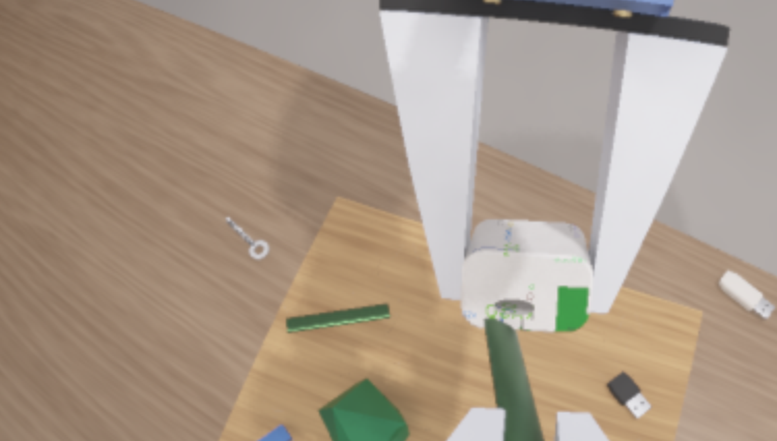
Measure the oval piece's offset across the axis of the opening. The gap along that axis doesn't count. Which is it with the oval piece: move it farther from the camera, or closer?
Move it closer to the camera, 2 mm.
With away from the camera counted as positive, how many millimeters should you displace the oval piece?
-2 mm
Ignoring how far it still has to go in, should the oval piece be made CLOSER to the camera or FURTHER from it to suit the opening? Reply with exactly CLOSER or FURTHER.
CLOSER
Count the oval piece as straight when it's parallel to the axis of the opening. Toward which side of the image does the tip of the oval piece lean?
Left
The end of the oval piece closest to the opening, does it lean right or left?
It leans left.
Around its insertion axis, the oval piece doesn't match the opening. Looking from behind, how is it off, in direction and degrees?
Clockwise by 27°
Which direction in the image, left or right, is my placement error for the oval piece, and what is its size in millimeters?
Left, 3 mm
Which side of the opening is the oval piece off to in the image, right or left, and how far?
Left, 3 mm
